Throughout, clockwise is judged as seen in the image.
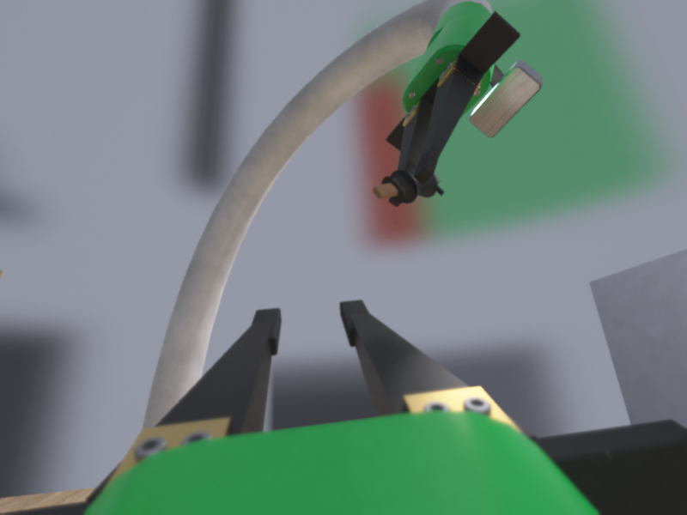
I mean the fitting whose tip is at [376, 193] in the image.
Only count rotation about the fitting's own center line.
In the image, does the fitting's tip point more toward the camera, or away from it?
toward
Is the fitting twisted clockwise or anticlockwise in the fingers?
anticlockwise
